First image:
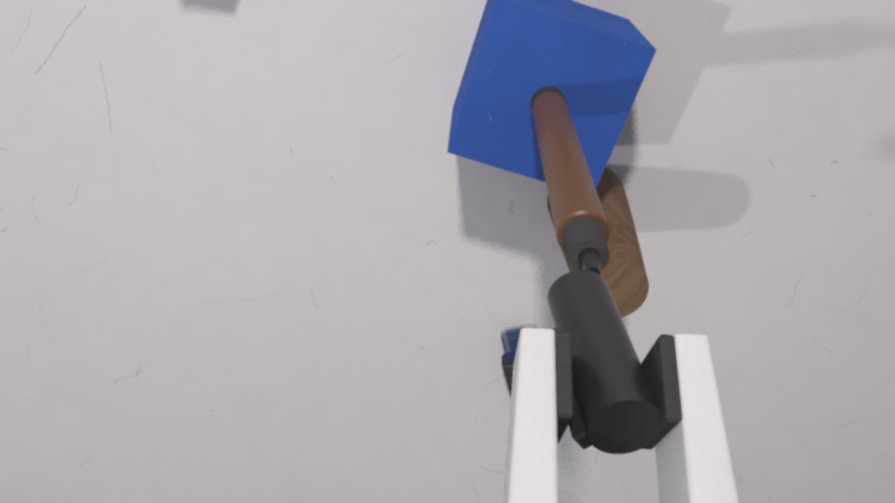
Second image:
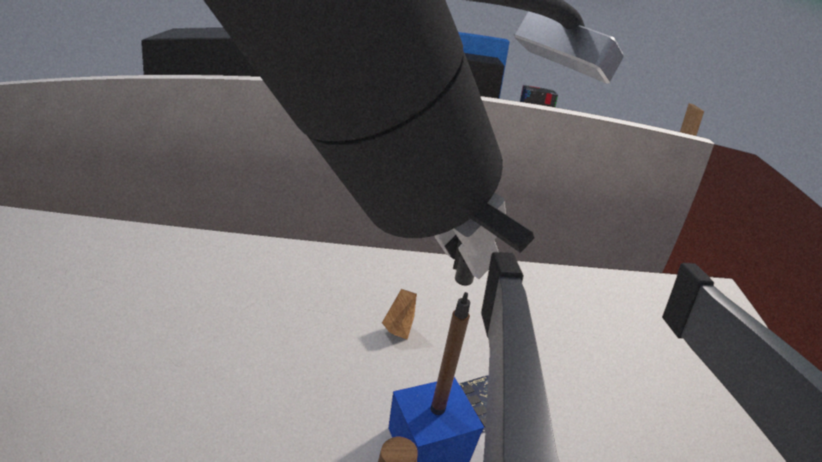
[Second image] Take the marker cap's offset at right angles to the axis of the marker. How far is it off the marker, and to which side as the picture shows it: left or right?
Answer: 3 mm to the left

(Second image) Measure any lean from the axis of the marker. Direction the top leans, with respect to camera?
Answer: Toward the camera.

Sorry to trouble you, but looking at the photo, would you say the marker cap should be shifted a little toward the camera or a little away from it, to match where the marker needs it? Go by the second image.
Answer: toward
